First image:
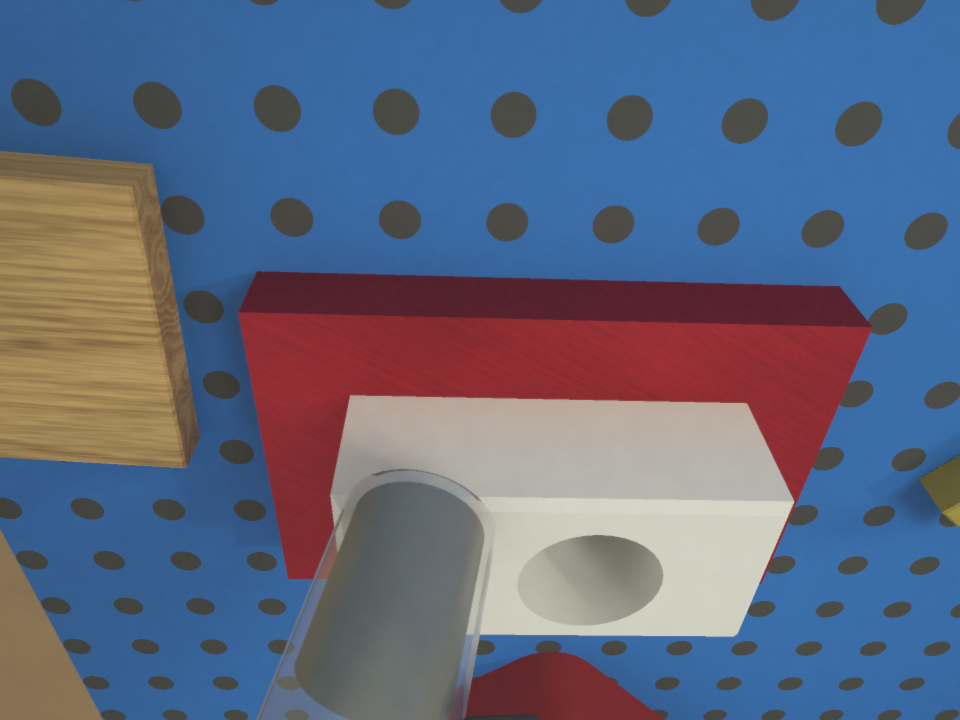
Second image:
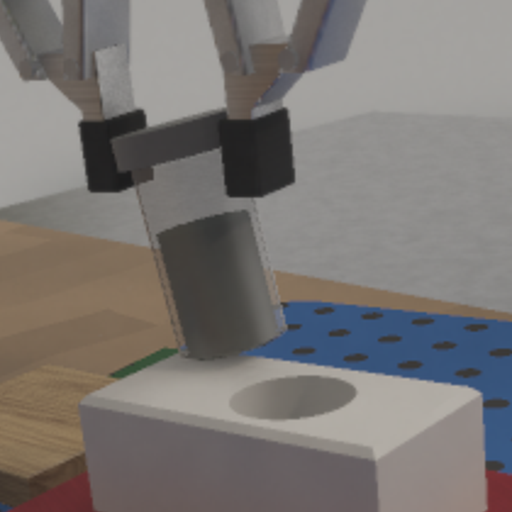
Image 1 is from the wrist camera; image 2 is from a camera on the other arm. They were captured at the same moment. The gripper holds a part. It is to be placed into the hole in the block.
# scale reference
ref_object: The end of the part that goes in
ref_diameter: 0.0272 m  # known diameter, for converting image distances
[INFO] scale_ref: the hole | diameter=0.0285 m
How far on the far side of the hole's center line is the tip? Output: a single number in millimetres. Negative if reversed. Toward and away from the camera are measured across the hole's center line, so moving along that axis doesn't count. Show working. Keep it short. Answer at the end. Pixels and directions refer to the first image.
The first image: tip at (421, 520), hole at (590, 583)
The second image: tip at (233, 344), hole at (292, 397)
Let g be the gap along the axis, d the offset away from the first image's camera, and s the offset to the right in the first image
s ≈ -30.4 mm
In the first image it looks -14.0 mm out along the axis: 0.81 g + 0.58 d + 0.07 s = -14.0
In the second image it looks 14.2 mm out along the axis: 0.94 g - 0.28 d - 0.18 s = 14.2
Solving: g = 2.3 mm, d = -23.6 mm
Final answer: -23.6
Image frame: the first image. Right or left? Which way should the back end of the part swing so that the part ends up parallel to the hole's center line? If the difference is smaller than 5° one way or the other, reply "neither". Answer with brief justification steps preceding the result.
Tip at (421, 520)
30 mm back along its center line: (374, 681)
If it were straight, that would be at (410, 683)
The difference has a component of 36.5 px left
At about 7.0 px/mm, that's 36.5 / 7.0 = 5.2 mm
Its back end leans asin(5.2 / 30) = 10° that way, so its tip points right
Final answer: Right
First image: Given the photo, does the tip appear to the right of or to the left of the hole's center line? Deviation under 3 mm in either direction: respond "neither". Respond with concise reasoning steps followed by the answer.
Tip at (421, 520), hole at (590, 583)
Gap along the axis ≈ 2.3 mm
Pushed straight in, it lands at (421, 510)
Its miss has a component of 163.2 px left
Scale that way ≈ 5.36 px/mm
Offset = 163.2 / 5.36 = 30.4 mm
Final answer: Left
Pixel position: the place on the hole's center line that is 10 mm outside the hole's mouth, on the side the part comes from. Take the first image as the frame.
(597, 628)
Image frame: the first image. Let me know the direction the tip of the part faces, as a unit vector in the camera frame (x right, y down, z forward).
[0.16, -0.59, 0.79]
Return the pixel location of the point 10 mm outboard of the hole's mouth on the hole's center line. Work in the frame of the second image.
(288, 354)
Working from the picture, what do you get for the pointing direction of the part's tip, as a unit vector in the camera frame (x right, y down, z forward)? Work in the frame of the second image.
[0.26, 0.94, 0.24]
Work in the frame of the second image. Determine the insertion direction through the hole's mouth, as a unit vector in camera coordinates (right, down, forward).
[0.12, 0.93, 0.35]
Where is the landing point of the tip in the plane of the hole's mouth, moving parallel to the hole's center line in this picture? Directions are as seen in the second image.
(234, 353)
